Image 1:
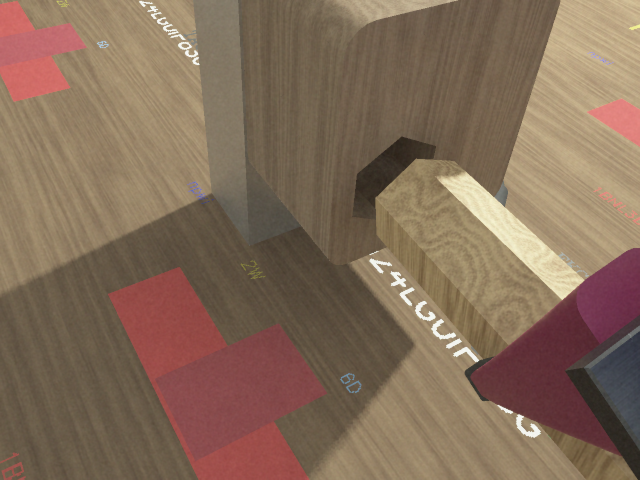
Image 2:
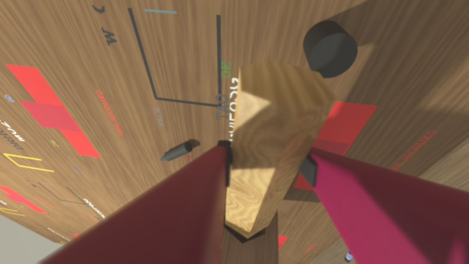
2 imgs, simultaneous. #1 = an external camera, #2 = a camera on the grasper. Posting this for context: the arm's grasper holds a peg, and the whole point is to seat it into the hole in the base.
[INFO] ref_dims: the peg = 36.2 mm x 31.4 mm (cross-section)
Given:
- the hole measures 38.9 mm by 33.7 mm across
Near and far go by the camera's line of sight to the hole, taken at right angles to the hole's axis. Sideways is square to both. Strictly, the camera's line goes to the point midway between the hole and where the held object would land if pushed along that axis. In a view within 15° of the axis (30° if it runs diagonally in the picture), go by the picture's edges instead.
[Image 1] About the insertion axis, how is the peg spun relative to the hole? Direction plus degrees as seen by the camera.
CCW 9°
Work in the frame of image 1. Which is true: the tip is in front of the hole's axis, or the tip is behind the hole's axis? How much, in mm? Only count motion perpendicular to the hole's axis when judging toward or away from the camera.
In front, 0.9 mm
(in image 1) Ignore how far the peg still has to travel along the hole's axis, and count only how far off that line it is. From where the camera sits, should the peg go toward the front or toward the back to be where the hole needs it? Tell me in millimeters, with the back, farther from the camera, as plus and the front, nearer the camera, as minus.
+0.9 mm
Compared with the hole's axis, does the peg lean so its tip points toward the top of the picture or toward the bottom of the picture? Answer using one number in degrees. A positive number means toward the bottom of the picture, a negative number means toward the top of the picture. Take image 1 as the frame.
-1
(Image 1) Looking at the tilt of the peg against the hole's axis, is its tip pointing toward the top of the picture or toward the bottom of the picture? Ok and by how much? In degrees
Up, 1°
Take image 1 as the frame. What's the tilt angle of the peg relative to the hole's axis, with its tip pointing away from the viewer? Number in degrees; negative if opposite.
1
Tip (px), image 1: (414, 198)
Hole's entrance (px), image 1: (394, 181)
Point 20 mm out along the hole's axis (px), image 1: (428, 215)
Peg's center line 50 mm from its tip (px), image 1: (512, 298)
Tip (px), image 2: (246, 211)
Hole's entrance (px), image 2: (245, 216)
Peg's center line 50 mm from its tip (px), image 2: (257, 174)
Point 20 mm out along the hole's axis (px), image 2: (247, 205)
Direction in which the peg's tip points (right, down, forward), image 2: [-0.08, 0.72, 0.68]
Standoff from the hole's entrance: 11.8 mm
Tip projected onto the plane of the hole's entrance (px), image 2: (245, 218)
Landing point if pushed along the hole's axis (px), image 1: (394, 178)
